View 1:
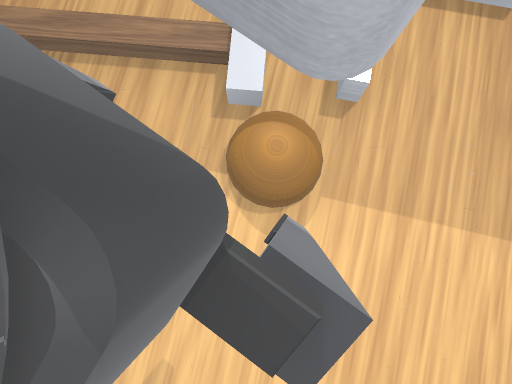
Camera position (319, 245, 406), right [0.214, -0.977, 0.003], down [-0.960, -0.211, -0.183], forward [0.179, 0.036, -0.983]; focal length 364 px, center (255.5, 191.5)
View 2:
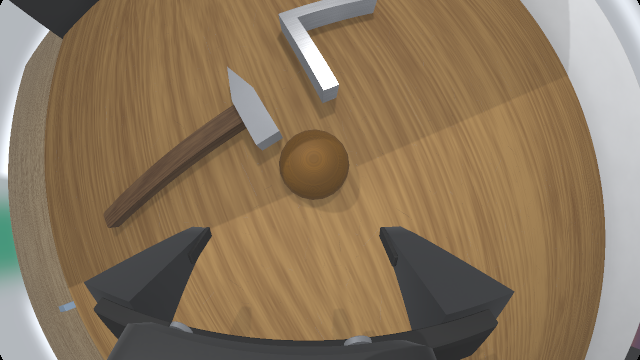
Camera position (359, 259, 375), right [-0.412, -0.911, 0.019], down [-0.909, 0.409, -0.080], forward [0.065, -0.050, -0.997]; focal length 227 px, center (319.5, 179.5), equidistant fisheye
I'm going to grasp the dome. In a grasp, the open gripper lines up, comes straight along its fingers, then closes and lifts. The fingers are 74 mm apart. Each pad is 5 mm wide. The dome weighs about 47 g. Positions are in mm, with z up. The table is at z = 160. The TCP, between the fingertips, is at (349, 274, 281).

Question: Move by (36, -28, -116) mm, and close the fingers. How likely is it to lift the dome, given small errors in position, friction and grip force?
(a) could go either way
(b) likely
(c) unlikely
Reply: b
